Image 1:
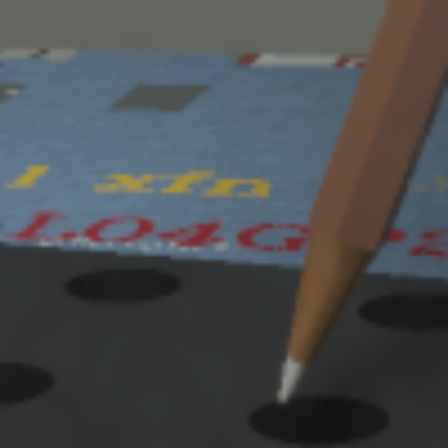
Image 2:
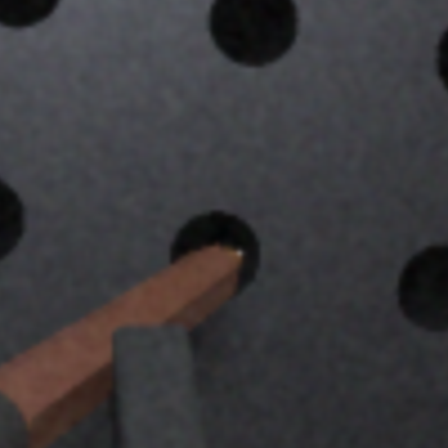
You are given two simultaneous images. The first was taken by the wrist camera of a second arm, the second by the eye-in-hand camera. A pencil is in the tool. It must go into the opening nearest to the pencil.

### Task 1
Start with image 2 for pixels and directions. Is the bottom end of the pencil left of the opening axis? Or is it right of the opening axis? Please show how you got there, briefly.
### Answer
Leading end at (239, 253), opening at (215, 256)
Gap along the axis ≈ 2.3 mm
Pushed straight in, it lands at (237, 251)
Its miss has a component of 22.1 px right
Scale that way ≈ 6.21 px/mm
Offset = 22.1 / 6.21 = 3.6 mm
Final answer: right

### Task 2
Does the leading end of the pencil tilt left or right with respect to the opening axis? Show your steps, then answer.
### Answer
Leading end at (239, 253)
50 mm back along its center line: (154, 314)
If it were straight, that would be at (300, 308)
The difference has a component of 142.9 px left
At about 8.22 px/mm, that's 142.9 / 8.22 = 17.4 mm
Its tail end leans asin(17.4 / 50) = 20° that way, so its leading end points right
Final answer: right

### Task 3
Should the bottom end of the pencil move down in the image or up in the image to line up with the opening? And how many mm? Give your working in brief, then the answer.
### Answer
Leading end at (239, 253), opening at (215, 256)
Gap along the axis ≈ 2.3 mm
Pushed straight in, it lands at (237, 251)
Its miss has a component of 4.7 px up in the image
Scale that way ≈ 6.2 px/mm
Offset = 4.7 / 6.2 = 0.8 mm
Final answer: down, 0.8 mm
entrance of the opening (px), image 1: (318, 419)
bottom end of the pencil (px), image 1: (283, 399)
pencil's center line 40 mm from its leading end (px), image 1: (420, 38)
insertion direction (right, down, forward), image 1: [0.03, 0.94, 0.34]
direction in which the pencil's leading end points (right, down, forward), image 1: [-0.31, 0.87, 0.38]
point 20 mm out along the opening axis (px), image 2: (233, 275)
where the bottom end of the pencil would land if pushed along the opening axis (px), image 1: (283, 420)
